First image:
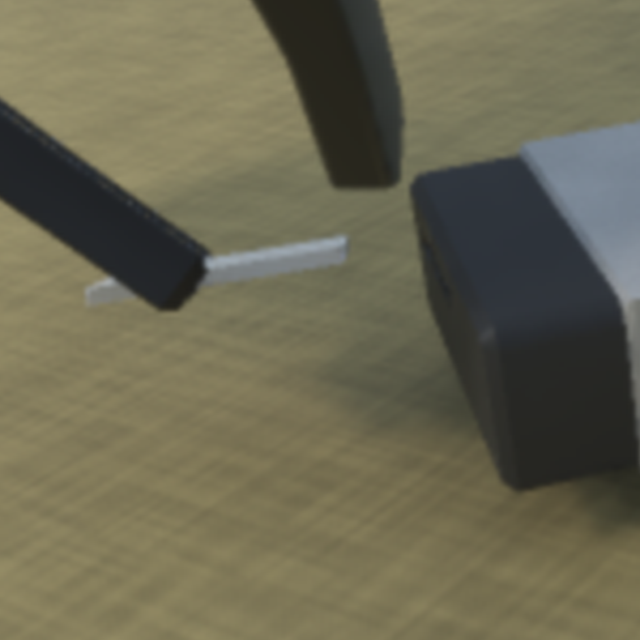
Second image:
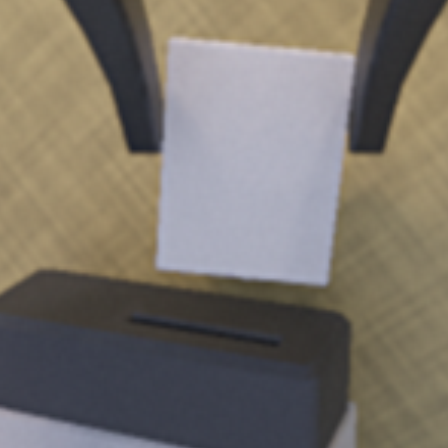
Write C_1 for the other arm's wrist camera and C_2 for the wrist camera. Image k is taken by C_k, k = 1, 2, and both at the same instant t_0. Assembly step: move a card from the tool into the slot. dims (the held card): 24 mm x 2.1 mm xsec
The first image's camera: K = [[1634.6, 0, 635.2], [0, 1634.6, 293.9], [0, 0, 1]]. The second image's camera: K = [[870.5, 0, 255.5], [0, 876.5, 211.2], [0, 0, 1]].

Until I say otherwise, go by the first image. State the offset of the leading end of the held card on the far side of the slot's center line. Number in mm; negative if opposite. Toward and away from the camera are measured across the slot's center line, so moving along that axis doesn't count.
+6
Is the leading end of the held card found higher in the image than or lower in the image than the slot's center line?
higher
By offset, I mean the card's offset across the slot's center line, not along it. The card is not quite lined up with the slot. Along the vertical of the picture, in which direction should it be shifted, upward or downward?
Downward
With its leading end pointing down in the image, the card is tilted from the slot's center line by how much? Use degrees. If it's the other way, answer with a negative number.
+1.6
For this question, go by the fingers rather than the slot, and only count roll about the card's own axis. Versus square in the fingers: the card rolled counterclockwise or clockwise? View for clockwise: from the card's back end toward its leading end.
clockwise
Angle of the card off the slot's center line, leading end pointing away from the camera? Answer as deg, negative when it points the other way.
-5.0
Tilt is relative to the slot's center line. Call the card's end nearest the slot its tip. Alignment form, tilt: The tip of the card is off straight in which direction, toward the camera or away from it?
The tip is off straight by 5.0° toward the camera.
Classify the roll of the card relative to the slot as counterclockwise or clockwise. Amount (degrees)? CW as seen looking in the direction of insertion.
18.0° counterclockwise
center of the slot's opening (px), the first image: [435, 267]
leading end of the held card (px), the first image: [346, 248]
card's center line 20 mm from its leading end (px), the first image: [195, 273]
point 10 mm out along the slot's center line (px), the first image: [360, 282]
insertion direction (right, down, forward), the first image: [0.96, -0.20, 0.21]
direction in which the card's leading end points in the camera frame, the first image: [0.98, -0.17, 0.12]
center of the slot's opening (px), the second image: [201, 329]
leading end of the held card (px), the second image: [242, 274]
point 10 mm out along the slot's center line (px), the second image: [200, 266]
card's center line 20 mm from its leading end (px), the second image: [254, 137]
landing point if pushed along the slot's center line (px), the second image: [242, 342]
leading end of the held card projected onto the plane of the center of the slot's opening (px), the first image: [424, 233]
